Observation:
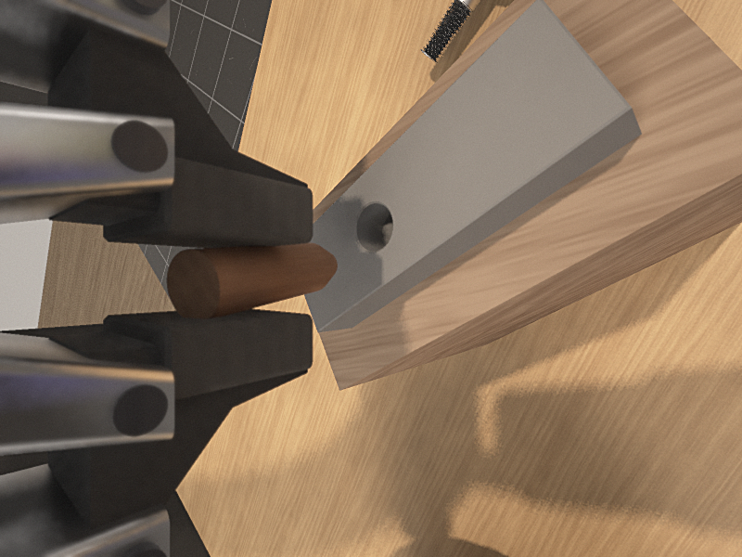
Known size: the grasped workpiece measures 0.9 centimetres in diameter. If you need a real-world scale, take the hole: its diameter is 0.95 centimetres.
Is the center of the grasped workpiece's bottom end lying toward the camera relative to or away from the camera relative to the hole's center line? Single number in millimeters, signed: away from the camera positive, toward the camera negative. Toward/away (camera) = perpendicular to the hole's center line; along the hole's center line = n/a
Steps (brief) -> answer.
Tip at (325, 265), hole at (372, 227)
Gap along the axis ≈ 7.1 mm
Pushed straight in, it lands at (351, 265)
Its miss has a component of 18.1 px away from the camera
Scale that way ≈ 3.64 px/mm
Offset = 18.1 / 3.64 = 5.0 mm
=> 5.0

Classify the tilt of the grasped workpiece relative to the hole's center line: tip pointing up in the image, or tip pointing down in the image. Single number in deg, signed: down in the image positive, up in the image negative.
-5

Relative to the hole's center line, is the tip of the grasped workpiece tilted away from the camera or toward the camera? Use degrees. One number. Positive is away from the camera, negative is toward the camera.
17

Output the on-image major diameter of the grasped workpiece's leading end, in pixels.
27 px

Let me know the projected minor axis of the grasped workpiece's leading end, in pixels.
23 px

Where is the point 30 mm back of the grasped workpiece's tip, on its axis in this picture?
(199, 284)

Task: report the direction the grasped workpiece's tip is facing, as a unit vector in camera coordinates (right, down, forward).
[0.41, -0.11, 0.90]

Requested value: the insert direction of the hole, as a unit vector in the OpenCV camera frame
[0.65, 0.00, 0.76]

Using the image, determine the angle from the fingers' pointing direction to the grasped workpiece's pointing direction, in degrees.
17°

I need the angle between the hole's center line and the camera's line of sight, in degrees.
41°

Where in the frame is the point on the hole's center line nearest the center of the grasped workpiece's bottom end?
(347, 223)
